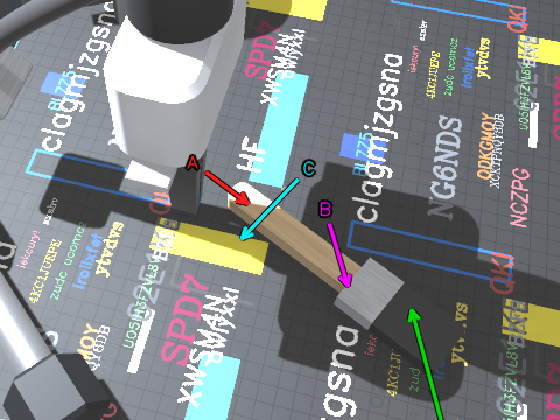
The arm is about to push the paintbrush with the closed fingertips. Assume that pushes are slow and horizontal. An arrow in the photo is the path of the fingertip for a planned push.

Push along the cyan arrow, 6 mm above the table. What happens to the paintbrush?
It slides, and turns counterclockwise by about 20° (seen from above).
